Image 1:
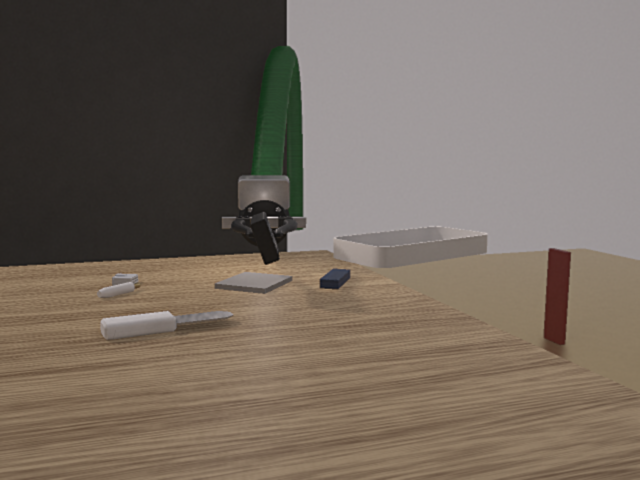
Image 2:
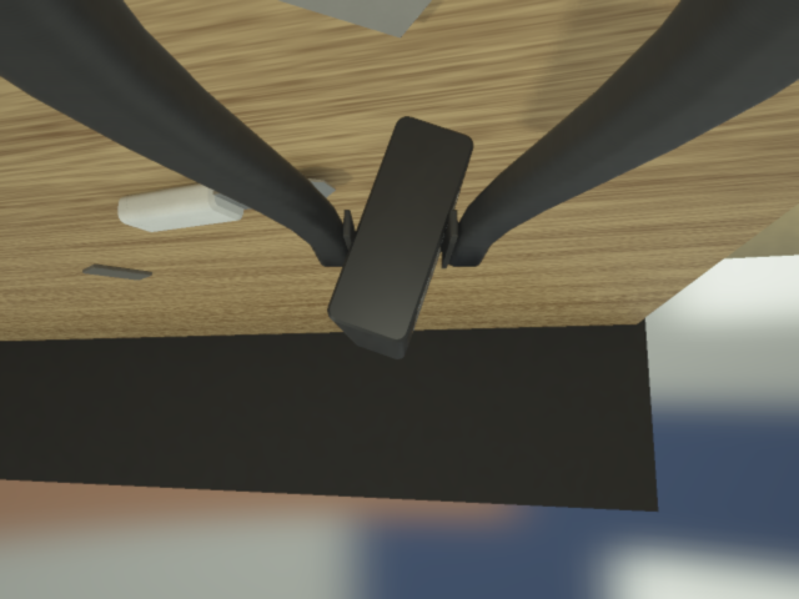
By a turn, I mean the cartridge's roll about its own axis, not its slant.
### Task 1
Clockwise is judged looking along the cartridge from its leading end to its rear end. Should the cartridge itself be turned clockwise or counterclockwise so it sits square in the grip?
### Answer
clockwise
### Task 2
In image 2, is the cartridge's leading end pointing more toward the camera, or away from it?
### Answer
away
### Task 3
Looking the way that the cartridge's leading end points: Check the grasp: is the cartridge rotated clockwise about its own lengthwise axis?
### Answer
yes
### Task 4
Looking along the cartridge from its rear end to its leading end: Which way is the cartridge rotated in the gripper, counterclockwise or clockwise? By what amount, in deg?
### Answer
clockwise, 19 degrees
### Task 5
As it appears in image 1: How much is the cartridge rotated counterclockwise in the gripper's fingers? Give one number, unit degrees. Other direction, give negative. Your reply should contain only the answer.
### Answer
19
